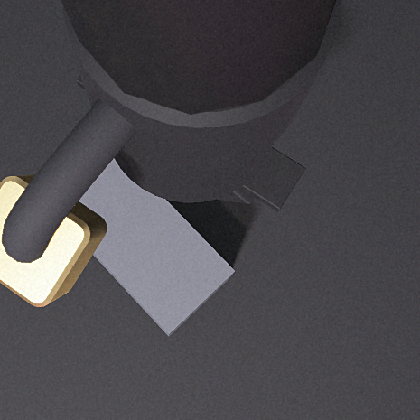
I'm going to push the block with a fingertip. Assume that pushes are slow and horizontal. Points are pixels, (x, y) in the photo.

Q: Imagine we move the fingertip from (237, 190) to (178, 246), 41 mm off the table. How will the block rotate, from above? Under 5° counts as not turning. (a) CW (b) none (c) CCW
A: a
